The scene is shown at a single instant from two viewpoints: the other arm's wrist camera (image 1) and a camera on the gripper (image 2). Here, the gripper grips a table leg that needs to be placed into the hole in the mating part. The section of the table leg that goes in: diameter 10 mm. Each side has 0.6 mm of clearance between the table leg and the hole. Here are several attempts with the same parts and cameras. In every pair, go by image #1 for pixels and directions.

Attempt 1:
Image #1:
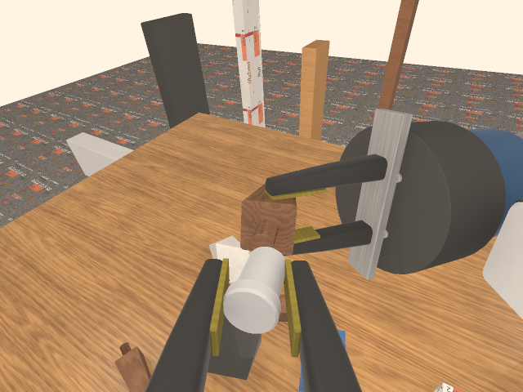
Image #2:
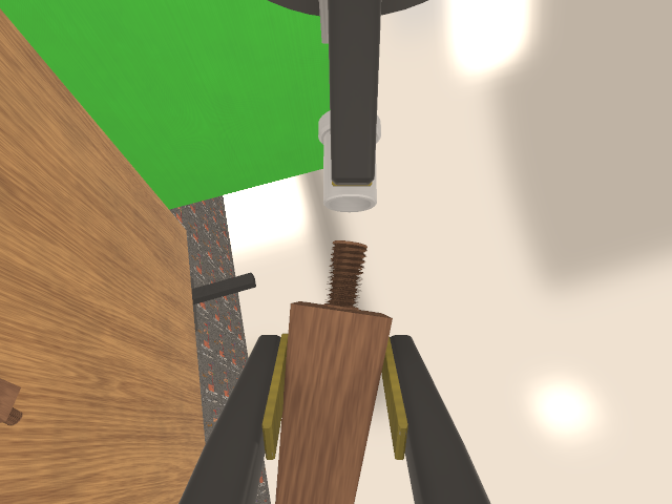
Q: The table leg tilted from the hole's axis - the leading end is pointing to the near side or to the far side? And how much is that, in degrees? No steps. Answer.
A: near side, 9 degrees
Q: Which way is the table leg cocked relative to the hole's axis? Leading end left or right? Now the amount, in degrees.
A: right, 2 degrees
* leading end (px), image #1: (261, 245)
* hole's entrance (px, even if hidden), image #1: (267, 262)
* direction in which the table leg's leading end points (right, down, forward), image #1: [-0.16, 0.28, -0.95]
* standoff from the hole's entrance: 9 mm

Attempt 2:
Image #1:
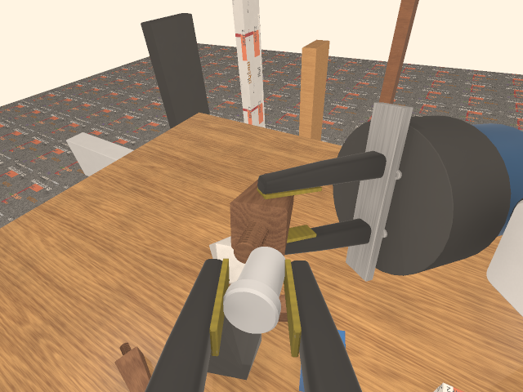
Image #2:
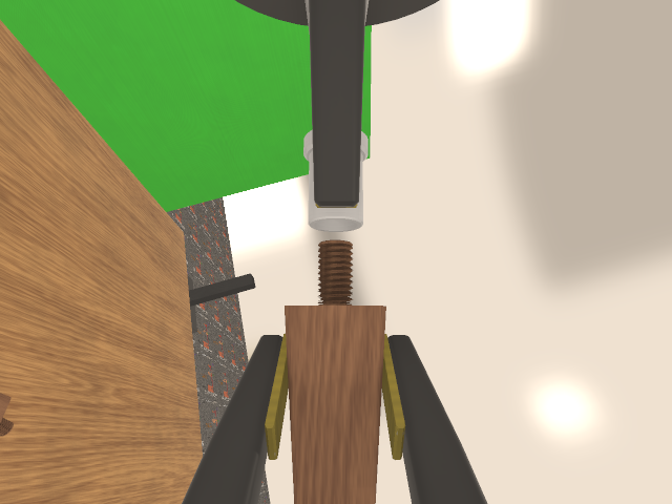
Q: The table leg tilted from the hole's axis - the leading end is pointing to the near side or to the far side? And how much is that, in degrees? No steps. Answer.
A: 0 degrees
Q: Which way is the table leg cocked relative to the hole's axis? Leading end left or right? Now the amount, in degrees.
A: 0 degrees
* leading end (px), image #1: (245, 254)
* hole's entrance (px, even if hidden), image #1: (267, 262)
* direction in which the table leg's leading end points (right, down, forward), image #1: [-0.25, 0.40, -0.88]
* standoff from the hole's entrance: 3 mm
